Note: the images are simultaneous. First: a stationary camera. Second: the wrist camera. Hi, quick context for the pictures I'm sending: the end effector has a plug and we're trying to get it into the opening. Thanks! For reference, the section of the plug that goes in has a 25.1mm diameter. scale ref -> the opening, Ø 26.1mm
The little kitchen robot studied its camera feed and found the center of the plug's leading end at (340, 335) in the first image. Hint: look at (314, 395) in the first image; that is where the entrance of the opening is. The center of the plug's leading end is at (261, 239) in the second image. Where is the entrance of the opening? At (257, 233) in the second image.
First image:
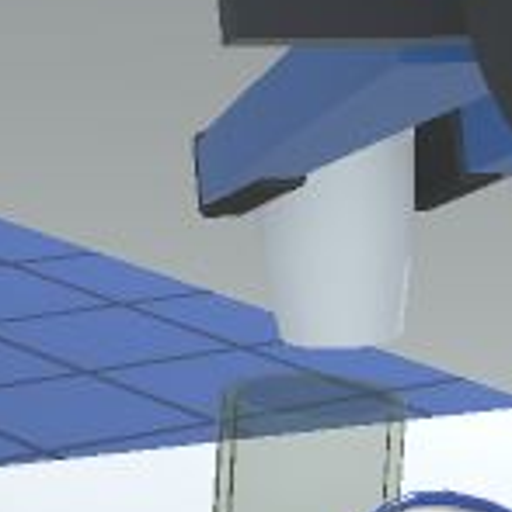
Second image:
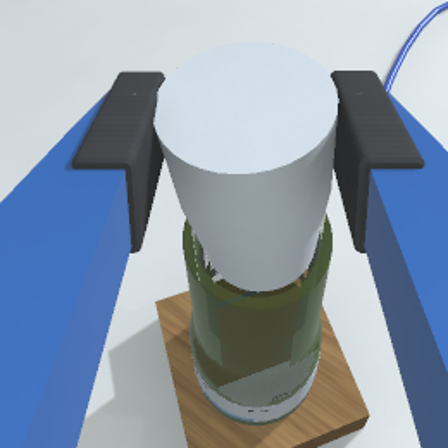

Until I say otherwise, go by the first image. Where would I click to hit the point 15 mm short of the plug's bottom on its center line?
(337, 245)
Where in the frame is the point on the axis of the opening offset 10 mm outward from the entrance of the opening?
(317, 337)
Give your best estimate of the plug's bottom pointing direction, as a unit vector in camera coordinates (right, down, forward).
[0.02, 0.98, 0.20]
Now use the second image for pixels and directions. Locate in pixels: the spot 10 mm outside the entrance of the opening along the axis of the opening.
(257, 207)
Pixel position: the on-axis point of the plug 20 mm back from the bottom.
(252, 167)
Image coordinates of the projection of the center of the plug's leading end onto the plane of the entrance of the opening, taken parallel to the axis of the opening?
(260, 271)
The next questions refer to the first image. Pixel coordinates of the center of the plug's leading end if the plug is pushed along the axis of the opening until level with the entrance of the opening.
(335, 409)
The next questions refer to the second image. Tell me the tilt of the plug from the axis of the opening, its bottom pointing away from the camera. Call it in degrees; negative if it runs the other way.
-4.3
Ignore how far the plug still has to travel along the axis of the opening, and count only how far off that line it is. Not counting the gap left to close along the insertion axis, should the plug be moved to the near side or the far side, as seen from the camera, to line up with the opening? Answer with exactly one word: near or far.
far
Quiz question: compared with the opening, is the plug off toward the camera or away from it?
Toward it
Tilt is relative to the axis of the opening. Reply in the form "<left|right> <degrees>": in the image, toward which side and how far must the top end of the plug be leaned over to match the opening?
right 4.7
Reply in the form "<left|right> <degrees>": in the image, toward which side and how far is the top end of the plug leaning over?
left 4.7
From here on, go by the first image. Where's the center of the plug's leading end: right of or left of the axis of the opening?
Right
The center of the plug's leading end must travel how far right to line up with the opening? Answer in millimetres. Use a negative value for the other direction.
-3.7
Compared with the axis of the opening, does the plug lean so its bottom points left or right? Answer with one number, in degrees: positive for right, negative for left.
6.0
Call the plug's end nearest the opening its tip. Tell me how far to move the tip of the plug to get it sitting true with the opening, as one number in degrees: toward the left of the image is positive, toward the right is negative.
6.0°
